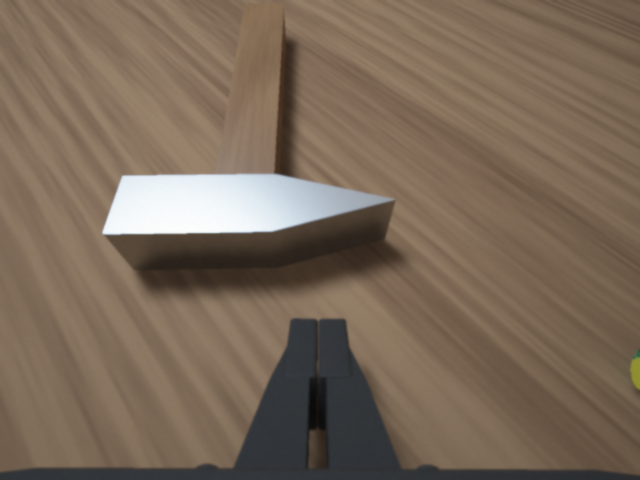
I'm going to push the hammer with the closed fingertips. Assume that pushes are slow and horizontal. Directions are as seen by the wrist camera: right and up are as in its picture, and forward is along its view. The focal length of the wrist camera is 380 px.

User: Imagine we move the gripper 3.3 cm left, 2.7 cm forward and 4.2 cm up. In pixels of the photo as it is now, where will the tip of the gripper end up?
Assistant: (235, 217)

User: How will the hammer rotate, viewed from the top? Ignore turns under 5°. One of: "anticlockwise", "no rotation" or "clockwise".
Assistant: no rotation

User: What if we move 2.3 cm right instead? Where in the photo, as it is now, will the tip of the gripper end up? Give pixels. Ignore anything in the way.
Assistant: (388, 342)

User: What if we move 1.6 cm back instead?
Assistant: (317, 357)
